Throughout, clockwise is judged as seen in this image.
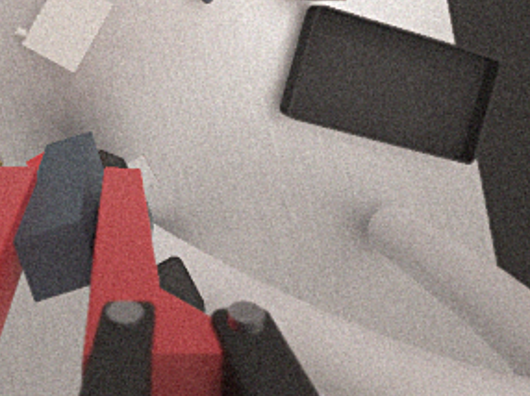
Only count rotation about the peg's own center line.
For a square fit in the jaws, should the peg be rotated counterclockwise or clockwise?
Clockwise
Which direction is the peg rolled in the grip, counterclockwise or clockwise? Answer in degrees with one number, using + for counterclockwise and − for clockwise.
18.3
